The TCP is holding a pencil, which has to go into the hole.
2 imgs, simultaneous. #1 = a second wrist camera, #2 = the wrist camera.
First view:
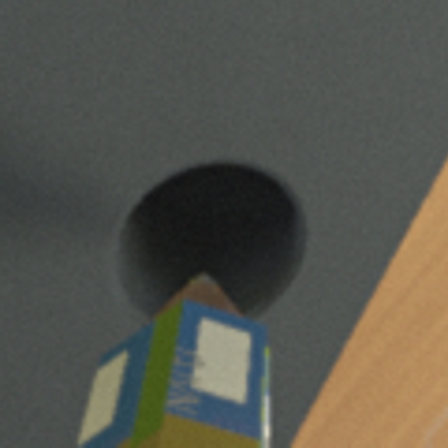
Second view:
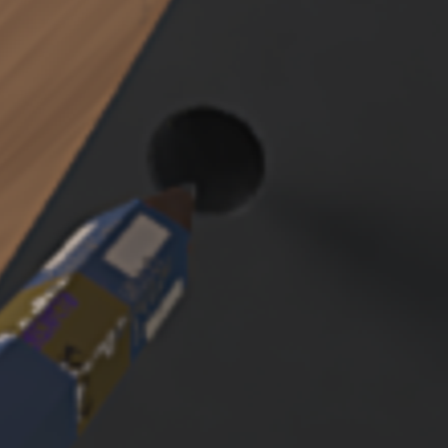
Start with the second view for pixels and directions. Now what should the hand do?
It's lined up and straight, so guide it straight in.
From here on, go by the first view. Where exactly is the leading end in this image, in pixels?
(202,282)
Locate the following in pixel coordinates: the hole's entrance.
(209,247)
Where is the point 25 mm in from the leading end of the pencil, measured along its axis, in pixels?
(178,434)
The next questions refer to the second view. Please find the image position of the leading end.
(189,187)
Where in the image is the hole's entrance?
(207,163)
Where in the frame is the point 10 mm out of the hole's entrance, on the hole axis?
(182,195)
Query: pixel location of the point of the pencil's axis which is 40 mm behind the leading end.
(50,358)
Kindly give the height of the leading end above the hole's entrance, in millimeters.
7.4 mm
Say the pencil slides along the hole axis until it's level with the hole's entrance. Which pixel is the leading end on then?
(208,164)
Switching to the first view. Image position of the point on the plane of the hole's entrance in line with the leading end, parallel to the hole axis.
(207,246)
